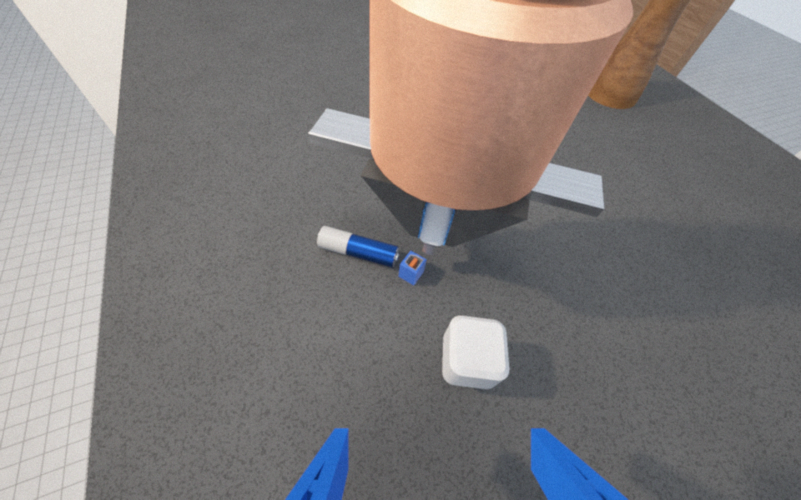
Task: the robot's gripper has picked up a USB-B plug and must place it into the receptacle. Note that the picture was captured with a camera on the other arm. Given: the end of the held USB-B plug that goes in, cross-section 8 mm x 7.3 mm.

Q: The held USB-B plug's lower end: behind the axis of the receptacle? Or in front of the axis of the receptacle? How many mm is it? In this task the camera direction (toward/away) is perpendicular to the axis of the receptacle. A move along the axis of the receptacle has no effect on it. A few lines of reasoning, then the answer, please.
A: Tip at [429, 249], receptacle at [413, 261]
Gap along the axis ≈ 6.4 mm
Pushed straight in, it lands at [427, 255]
Its miss has a component of 9.6 px away from the viewer
Scale that way ≈ 1.38 px/mm
Offset = 9.6 / 1.38 = 7.0 mm
Answer: Behind, 7.0 mm
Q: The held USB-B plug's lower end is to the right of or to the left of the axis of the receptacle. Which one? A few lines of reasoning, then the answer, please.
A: Tip at [429, 249], receptacle at [413, 261]
Gap along the axis ≈ 6.4 mm
Pushed straight in, it lands at [427, 255]
Its miss has a component of 12.4 px to the right
Scale that way ≈ 1.66 px/mm
Offset = 12.4 / 1.66 = 7.5 mm
Answer: Right
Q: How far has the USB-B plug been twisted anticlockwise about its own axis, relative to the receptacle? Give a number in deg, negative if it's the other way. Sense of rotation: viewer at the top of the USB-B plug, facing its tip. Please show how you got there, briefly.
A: Across its tip, its midline runs from [423, 247] to [435, 250]
Matched to the receptacle, that would run from [424, 246] to [434, 252]
So it's rolled about 16° anticlockwise
Answer: 16
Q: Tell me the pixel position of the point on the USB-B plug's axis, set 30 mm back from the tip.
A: [437, 216]
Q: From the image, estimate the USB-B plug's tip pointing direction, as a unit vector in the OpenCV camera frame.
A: [-0.08, 0.56, 0.83]
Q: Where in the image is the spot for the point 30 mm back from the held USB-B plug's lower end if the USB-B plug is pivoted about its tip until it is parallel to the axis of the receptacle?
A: [437, 216]
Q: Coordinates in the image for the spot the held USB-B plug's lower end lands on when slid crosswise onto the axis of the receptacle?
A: [414, 255]
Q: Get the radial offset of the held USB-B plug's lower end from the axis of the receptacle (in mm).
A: 10.2 mm
